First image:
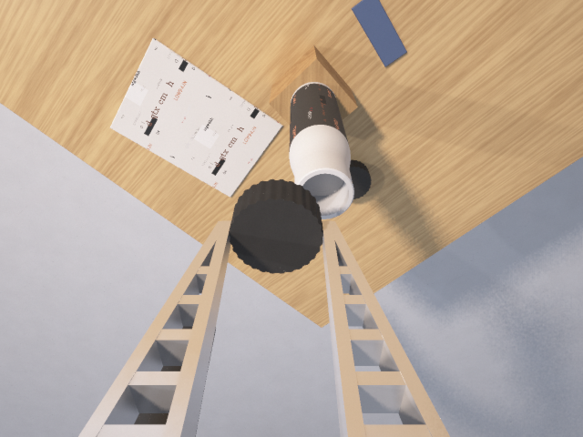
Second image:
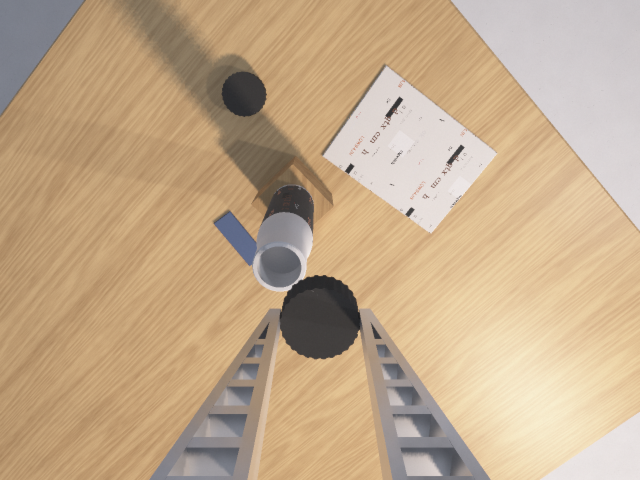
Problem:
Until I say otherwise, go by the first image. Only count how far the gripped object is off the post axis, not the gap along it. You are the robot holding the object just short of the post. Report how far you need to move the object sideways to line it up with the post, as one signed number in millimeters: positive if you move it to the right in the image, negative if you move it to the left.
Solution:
+19.1 mm
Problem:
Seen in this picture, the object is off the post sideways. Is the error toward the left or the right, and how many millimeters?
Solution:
Toward the left, 19.1 mm
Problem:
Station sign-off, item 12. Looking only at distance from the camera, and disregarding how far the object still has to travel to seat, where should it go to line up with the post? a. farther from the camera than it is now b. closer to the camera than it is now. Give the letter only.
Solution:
a
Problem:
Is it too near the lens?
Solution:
Yes
